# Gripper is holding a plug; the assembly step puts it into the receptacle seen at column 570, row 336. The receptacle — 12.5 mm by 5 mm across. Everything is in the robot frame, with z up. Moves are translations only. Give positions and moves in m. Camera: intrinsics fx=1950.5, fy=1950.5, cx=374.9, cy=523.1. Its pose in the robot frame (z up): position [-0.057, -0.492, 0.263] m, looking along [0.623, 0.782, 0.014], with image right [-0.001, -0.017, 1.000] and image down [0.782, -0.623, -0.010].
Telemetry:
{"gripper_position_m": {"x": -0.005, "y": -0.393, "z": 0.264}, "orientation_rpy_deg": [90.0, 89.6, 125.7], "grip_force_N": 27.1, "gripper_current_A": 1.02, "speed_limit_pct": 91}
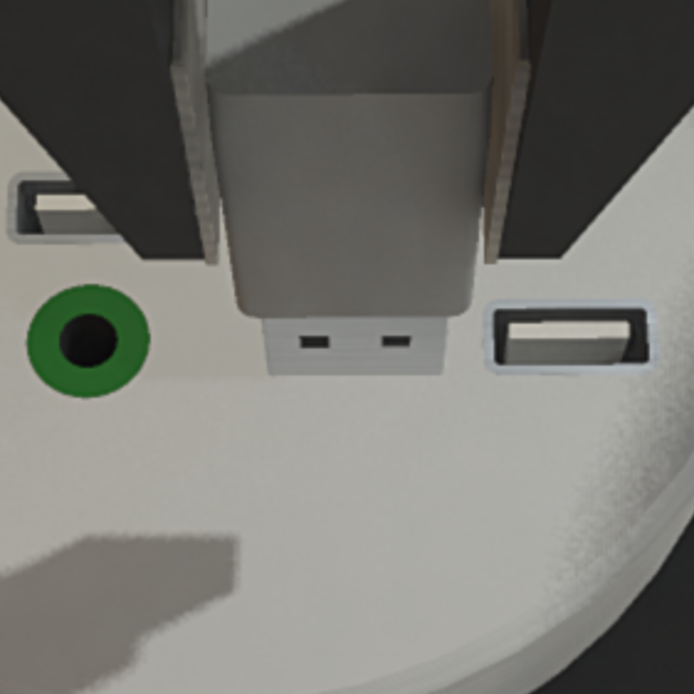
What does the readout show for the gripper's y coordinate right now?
-0.393 m
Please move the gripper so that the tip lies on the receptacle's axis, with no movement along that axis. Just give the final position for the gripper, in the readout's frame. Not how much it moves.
{"x": -0.011, "y": -0.384, "z": 0.281}
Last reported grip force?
27.1 N
